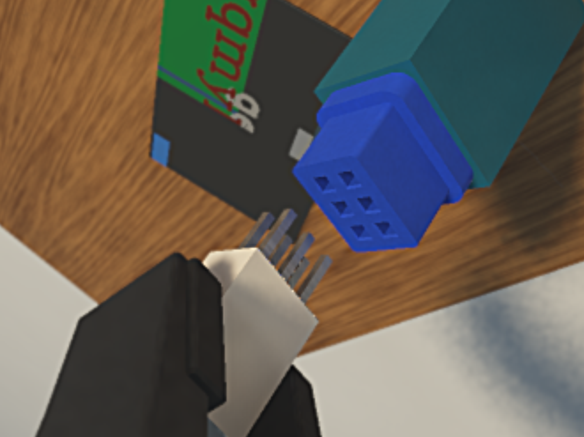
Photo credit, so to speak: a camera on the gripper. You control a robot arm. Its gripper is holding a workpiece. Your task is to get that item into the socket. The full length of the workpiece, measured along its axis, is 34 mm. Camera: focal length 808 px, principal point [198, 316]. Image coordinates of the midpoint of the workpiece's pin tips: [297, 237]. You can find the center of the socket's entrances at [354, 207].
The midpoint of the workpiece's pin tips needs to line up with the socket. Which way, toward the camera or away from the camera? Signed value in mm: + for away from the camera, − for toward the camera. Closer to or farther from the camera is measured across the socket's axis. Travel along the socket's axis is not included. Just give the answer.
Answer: -9.8

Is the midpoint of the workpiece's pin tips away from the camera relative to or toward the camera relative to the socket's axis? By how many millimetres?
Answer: Away, 9.8 mm

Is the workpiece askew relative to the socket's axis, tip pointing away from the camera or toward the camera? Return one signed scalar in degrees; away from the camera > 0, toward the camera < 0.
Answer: 0

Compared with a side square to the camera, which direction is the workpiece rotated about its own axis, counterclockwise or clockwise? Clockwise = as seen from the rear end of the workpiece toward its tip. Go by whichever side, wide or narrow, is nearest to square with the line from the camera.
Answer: Clockwise
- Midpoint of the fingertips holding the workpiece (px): [198, 361]
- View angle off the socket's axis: 55 degrees
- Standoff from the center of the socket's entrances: 3.6 mm
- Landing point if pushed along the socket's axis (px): [308, 220]
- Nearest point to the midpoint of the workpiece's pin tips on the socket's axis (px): [342, 225]
